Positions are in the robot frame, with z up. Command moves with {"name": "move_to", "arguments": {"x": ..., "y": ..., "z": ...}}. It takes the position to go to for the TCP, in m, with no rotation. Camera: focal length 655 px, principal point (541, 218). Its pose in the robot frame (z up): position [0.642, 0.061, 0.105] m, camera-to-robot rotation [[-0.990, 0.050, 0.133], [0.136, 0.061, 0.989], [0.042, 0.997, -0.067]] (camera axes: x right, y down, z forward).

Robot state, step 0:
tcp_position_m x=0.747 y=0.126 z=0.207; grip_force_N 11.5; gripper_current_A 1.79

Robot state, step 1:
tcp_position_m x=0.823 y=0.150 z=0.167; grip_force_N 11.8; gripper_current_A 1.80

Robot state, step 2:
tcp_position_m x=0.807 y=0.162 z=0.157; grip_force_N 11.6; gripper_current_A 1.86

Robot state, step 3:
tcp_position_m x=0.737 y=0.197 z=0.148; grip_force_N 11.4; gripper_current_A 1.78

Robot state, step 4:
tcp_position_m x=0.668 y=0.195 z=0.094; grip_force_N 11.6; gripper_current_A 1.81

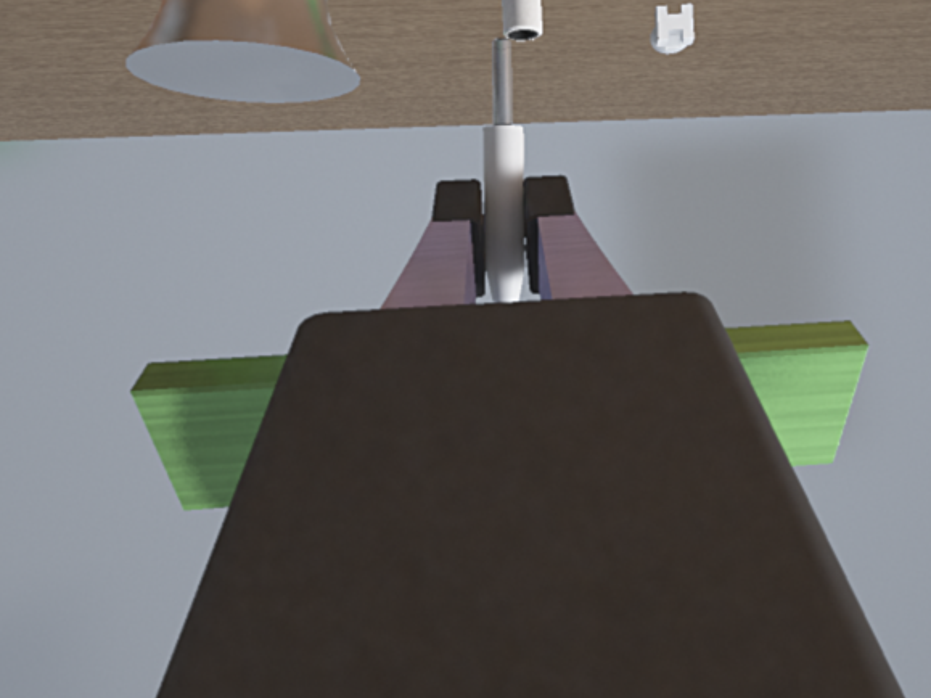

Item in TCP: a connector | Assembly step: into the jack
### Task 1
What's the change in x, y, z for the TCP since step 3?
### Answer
x=-0.069 y=-0.002 z=-0.054
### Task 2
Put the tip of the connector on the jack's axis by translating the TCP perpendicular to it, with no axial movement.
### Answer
{"name": "move_to", "arguments": {"x": 0.663, "y": 0.194, "z": 0.094}}
